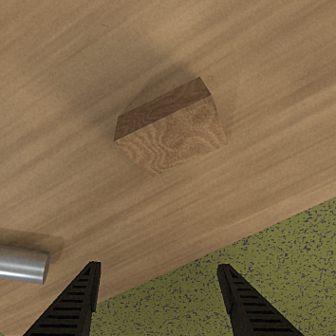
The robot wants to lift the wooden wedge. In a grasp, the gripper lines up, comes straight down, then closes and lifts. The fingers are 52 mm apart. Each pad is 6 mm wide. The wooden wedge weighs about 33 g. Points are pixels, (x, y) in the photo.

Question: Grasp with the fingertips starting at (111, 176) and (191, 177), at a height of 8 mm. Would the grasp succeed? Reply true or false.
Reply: false
